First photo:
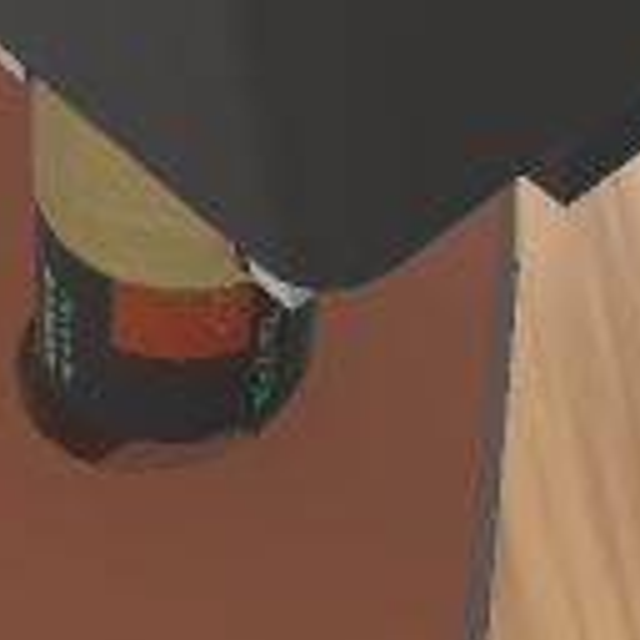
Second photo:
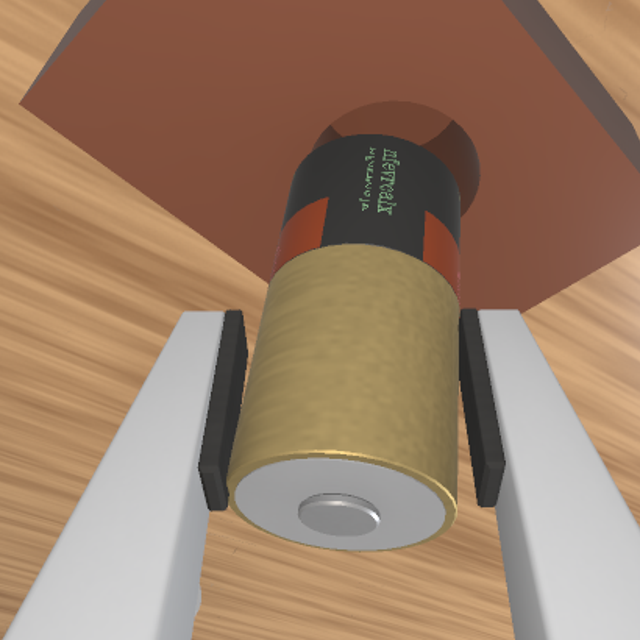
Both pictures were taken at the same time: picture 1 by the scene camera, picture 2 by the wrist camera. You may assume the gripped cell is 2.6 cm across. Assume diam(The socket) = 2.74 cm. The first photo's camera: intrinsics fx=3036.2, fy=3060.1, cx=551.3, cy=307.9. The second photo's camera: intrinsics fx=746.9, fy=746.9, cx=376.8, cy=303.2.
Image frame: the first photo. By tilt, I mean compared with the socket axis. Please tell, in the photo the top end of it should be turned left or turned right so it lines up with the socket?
left
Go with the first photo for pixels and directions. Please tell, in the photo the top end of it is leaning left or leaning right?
right
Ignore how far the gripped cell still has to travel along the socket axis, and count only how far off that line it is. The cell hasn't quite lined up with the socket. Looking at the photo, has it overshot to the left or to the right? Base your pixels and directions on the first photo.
It has overshot to the right.
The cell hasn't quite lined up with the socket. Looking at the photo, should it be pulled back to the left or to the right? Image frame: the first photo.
It should be pulled back to the left.
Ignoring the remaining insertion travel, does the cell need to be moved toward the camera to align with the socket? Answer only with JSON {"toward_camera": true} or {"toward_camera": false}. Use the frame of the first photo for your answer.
{"toward_camera": false}
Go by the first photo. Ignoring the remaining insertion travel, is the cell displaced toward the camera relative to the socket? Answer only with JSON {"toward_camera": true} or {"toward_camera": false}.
{"toward_camera": true}
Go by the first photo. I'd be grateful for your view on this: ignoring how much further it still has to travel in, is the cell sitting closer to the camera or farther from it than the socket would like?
closer
